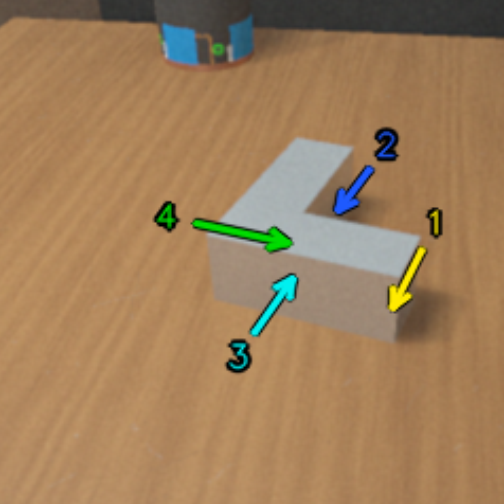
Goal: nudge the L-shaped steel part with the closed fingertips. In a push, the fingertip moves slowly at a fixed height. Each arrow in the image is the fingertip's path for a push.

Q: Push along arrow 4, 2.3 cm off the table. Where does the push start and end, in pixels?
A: From [196, 223] to [287, 242]

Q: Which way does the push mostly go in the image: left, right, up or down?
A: right

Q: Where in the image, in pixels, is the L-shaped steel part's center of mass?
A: [307, 238]

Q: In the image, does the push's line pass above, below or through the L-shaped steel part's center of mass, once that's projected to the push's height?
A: Below it

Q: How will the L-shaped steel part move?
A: It slides, and turns counterclockwise by about 25° (seen from above).
